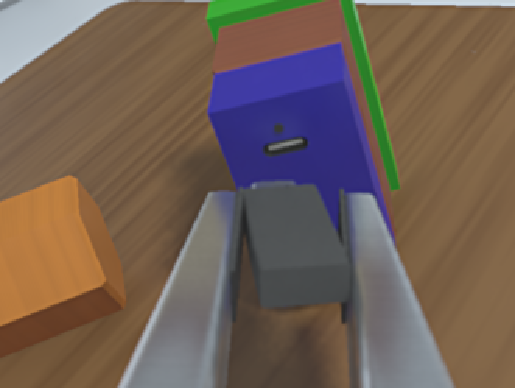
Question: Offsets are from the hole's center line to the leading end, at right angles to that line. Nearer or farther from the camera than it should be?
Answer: farther

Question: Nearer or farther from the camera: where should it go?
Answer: nearer

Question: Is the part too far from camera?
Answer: Yes

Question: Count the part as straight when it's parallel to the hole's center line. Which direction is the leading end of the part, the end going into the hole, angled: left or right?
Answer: left

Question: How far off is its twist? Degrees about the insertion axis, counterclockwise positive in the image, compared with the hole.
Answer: -17

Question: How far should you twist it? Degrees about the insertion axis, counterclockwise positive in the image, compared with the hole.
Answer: +17

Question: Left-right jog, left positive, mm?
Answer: -2 mm

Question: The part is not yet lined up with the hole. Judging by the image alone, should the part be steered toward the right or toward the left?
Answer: Toward the right

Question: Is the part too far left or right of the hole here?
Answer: left

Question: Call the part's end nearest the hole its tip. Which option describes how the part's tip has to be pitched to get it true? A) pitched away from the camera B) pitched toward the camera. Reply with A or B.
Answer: B

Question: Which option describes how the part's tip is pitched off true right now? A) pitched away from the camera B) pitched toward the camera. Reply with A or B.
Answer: A
